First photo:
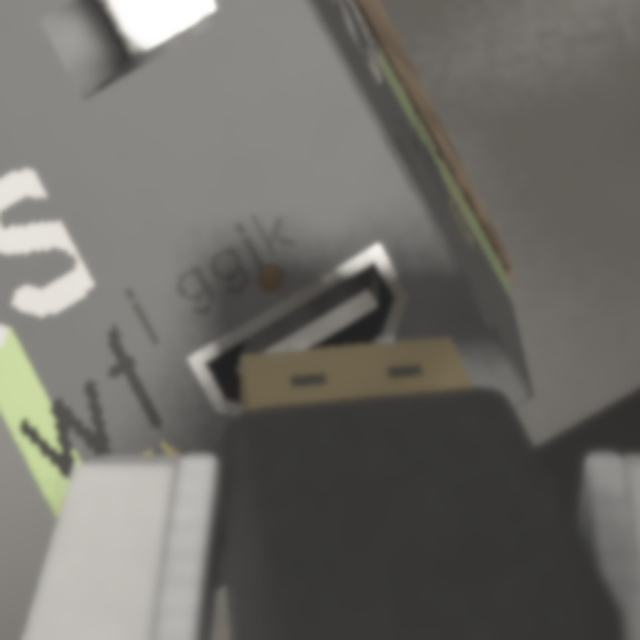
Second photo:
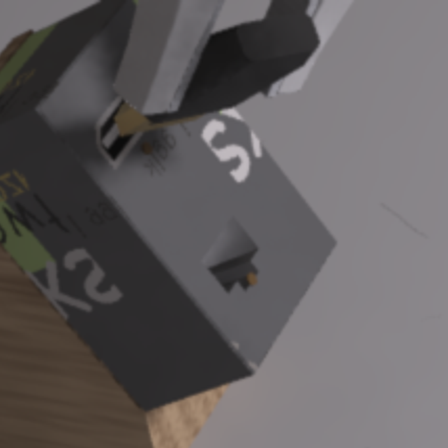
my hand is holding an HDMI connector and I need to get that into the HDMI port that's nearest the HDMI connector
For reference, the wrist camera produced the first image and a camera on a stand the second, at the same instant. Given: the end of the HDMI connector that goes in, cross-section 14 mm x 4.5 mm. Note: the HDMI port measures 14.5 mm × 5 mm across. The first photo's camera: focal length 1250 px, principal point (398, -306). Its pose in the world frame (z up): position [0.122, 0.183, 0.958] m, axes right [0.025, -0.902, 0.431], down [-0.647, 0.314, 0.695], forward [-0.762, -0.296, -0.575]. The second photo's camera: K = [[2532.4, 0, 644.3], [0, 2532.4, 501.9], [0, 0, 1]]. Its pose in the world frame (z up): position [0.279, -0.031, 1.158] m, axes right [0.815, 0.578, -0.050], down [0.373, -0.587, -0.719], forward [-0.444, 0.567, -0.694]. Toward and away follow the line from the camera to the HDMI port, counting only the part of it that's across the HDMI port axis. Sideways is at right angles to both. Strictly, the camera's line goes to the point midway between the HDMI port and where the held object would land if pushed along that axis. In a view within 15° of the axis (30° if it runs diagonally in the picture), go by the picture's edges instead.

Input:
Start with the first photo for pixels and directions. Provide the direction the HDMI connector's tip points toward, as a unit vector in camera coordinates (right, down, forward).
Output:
[-0.19, 0.04, 0.98]

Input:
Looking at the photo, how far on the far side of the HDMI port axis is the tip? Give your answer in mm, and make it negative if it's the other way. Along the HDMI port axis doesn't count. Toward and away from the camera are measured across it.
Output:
-1.7

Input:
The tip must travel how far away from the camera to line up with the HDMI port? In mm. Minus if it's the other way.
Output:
1.7

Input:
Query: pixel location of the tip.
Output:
(346, 378)

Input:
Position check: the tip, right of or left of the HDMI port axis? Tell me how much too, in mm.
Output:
3.1 mm right

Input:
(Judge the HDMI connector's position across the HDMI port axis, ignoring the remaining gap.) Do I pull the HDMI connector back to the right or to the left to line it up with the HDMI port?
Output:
left

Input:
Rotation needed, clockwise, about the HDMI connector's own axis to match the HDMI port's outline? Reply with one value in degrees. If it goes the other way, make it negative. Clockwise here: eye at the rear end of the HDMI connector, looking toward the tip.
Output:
-30.0

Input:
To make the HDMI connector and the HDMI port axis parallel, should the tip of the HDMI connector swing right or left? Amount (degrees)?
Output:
11.2° right

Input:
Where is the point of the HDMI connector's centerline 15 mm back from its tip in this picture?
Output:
(387, 514)

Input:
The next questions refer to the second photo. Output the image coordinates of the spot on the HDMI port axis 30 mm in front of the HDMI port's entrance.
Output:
(264, 60)

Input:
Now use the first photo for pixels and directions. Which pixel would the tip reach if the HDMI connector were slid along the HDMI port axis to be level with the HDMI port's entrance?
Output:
(351, 324)

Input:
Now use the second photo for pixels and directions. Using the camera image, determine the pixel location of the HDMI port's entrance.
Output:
(124, 122)

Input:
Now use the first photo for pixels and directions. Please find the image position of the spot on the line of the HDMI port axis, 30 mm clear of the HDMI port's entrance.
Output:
(262, 595)

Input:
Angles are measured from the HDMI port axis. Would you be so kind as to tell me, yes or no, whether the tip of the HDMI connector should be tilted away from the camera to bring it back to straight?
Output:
Yes

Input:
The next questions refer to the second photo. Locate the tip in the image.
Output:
(152, 114)

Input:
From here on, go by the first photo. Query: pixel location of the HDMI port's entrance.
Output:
(306, 341)

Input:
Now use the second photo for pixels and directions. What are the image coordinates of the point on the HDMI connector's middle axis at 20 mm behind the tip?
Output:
(225, 69)

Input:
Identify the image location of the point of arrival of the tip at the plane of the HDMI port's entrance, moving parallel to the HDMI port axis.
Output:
(112, 132)
